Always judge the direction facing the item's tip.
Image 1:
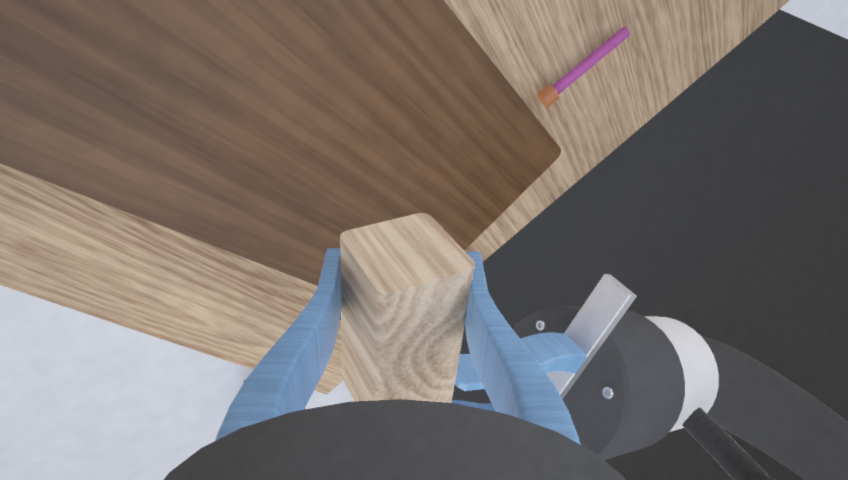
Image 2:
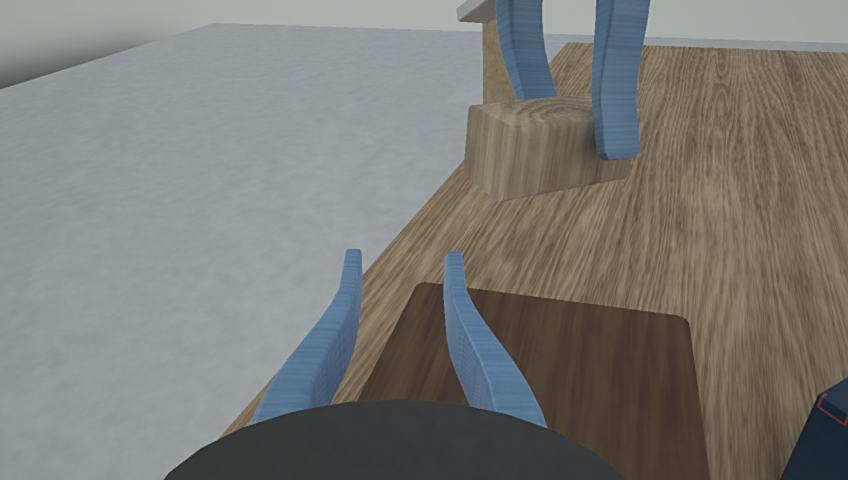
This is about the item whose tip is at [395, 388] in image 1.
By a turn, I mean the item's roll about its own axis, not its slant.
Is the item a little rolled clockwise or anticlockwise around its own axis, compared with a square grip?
clockwise
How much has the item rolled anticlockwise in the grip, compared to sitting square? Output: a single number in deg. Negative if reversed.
-28.3
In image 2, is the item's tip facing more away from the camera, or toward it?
toward
